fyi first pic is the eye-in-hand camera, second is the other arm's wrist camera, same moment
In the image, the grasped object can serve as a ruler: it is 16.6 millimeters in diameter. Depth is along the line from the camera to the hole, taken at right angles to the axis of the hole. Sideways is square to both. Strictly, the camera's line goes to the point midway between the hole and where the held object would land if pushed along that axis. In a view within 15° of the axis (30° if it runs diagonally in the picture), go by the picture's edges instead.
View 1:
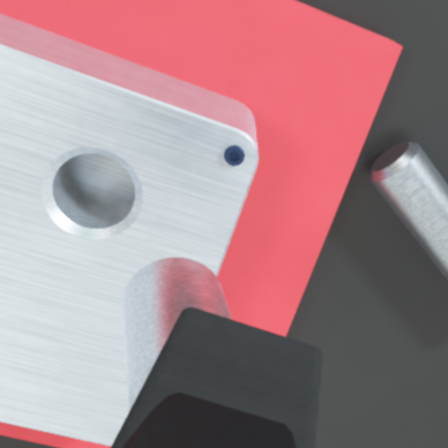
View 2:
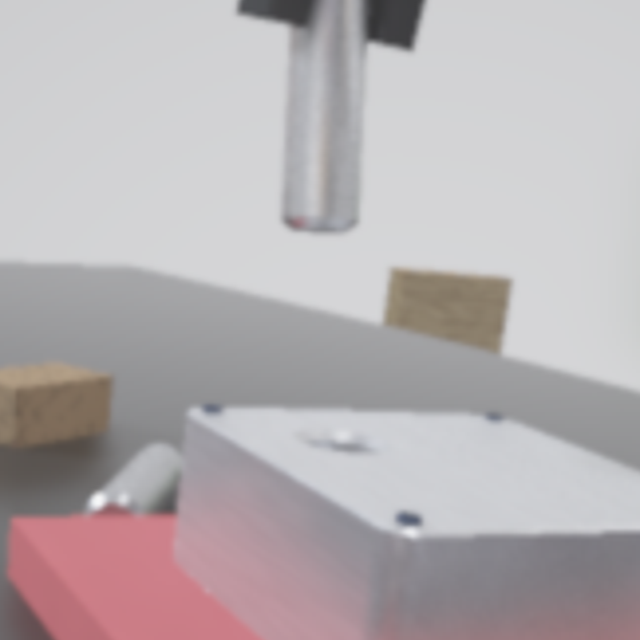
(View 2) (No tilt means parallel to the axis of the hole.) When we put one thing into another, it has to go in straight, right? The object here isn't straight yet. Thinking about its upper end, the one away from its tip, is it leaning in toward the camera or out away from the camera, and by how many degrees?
Out away from the camera, 7 degrees.

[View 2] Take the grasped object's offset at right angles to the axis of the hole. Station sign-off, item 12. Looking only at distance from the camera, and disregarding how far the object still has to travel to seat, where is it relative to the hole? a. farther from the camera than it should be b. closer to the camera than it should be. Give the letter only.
a

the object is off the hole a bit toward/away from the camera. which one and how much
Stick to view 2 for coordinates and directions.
away, 17.0 mm

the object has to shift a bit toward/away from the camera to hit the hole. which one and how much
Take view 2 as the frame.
toward, 17.0 mm

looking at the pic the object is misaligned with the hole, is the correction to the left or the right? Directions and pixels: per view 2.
to the right

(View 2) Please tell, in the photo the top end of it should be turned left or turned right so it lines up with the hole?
right

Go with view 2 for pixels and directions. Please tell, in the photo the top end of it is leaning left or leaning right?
left
